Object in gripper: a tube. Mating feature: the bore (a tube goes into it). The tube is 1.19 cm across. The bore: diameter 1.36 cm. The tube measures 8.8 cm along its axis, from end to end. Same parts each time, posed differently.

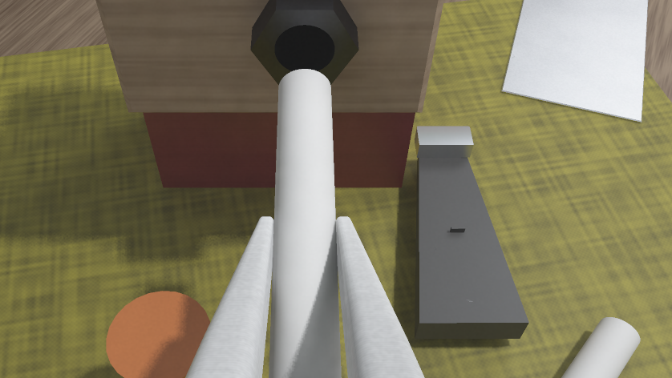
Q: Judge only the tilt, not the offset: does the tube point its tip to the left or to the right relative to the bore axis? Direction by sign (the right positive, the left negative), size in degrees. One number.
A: 0
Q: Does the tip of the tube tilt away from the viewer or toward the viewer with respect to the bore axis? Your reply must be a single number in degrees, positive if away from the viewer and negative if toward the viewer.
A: 0
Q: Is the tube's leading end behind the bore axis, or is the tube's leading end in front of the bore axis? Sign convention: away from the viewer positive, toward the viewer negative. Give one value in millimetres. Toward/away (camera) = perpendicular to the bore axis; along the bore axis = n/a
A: 5.2
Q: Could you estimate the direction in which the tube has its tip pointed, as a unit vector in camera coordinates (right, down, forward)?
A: [0.00, -0.80, 0.60]
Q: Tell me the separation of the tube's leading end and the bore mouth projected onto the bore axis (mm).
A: 7.2 mm

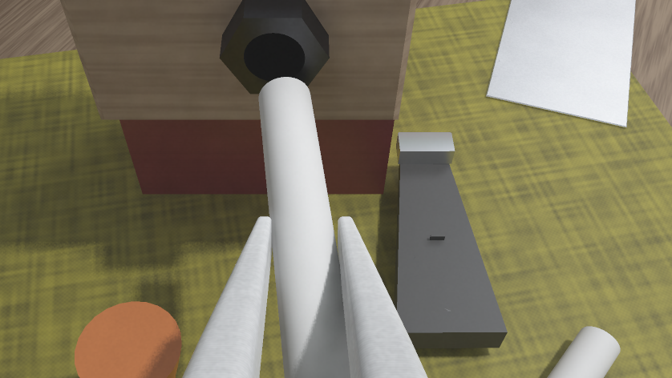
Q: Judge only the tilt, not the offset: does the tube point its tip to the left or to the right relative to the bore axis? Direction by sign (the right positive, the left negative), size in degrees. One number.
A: -6
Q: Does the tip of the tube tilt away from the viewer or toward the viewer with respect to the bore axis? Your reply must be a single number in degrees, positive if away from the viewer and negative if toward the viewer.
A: 4
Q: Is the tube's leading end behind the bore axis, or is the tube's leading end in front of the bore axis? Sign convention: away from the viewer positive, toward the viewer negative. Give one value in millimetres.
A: 7.8
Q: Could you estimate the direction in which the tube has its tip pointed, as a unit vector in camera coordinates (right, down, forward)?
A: [-0.10, -0.76, 0.64]
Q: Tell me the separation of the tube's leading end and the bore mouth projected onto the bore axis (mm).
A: 4.3 mm

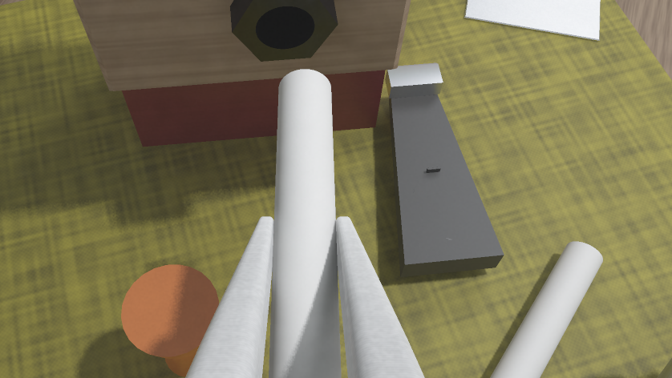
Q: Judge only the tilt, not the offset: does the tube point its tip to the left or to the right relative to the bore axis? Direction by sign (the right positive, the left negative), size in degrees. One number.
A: 5
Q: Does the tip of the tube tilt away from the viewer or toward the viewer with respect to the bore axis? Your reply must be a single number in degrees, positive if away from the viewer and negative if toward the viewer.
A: 10
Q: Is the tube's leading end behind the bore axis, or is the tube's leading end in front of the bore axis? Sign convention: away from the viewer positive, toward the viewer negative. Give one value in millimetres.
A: 4.6
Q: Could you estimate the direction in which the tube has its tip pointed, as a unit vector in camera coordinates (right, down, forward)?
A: [0.00, -0.80, 0.60]
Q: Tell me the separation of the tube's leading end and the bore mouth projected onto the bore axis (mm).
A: 14.5 mm

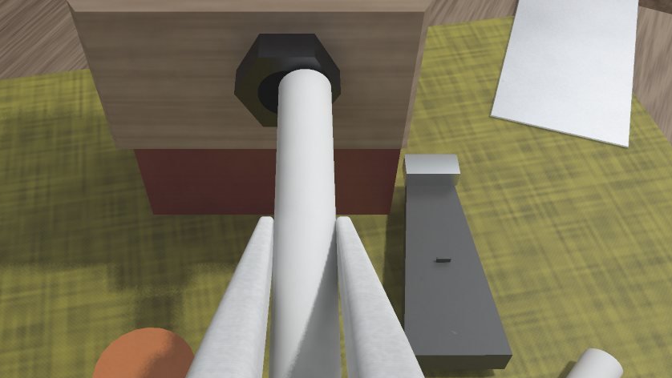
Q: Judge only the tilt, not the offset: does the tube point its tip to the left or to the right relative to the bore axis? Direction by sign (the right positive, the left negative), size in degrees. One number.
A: 0
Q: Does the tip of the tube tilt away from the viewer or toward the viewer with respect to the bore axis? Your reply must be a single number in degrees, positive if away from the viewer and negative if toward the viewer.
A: 0
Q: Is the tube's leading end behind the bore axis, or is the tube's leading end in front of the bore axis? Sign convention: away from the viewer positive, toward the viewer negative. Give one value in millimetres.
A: -2.2
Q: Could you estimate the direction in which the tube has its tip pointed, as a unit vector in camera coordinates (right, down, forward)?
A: [0.00, -0.80, 0.60]
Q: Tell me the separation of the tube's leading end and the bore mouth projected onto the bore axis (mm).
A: 0.9 mm

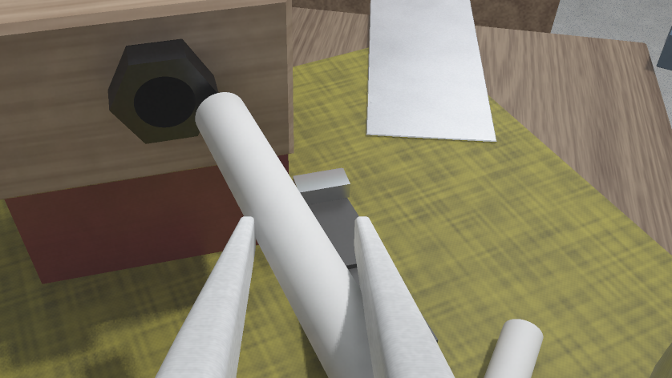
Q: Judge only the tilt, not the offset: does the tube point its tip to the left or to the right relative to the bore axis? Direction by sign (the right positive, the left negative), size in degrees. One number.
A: -10
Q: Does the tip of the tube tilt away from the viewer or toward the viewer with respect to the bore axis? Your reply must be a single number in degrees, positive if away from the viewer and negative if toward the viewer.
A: -1
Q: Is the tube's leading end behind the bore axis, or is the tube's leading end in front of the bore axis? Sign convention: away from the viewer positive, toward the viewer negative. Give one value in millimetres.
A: 4.2
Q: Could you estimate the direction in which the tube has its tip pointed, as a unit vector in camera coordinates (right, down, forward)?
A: [-0.40, -0.66, 0.64]
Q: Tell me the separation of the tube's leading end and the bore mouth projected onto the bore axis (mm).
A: 2.6 mm

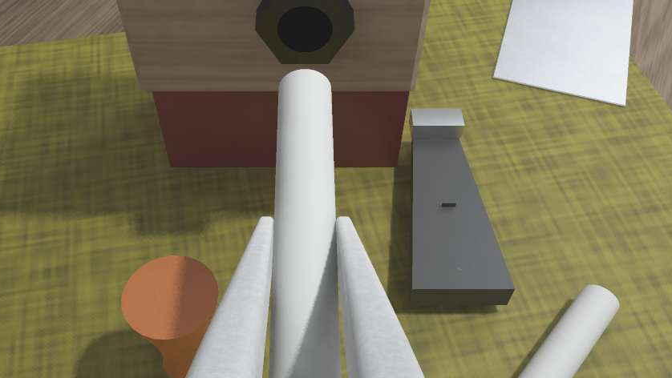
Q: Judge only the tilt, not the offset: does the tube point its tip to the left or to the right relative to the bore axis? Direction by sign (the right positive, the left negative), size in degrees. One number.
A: 0
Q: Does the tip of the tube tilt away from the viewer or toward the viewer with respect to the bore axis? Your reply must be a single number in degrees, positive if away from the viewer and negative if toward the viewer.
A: 0
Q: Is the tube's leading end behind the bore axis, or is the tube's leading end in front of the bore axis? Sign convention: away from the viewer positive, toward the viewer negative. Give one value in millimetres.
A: 0.0
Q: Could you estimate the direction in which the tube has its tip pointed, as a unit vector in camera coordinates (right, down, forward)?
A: [0.00, -0.80, 0.60]
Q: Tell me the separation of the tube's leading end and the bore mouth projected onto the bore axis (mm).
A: 21.4 mm

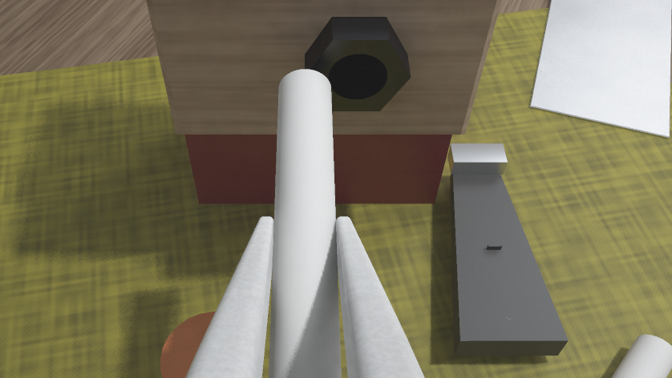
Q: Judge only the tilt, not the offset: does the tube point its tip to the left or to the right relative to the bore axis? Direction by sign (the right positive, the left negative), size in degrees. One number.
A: 0
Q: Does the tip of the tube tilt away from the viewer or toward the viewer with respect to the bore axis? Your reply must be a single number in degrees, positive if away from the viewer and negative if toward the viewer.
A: 0
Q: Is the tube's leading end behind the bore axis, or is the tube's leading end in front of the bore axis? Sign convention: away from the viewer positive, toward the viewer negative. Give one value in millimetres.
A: -1.1
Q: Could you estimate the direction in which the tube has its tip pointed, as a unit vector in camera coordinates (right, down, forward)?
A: [0.00, -0.80, 0.60]
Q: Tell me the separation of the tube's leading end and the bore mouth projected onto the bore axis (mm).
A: 4.5 mm

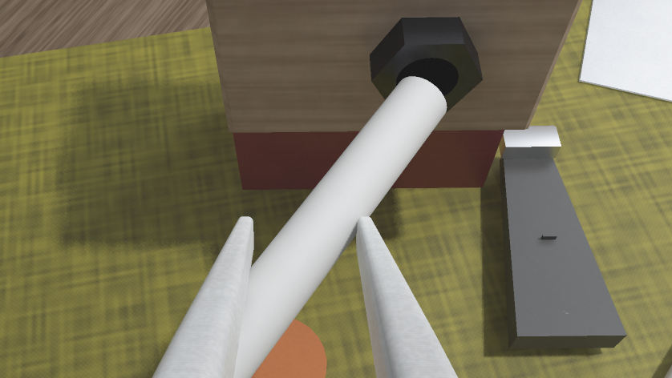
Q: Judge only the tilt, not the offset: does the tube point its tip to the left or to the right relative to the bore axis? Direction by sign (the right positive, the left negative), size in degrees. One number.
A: 34
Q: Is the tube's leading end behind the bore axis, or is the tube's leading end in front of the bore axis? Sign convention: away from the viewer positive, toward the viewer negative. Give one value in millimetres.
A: -1.0
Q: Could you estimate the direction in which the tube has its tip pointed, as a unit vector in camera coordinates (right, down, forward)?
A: [0.56, -0.72, 0.41]
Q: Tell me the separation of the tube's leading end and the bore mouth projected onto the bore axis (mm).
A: 5.8 mm
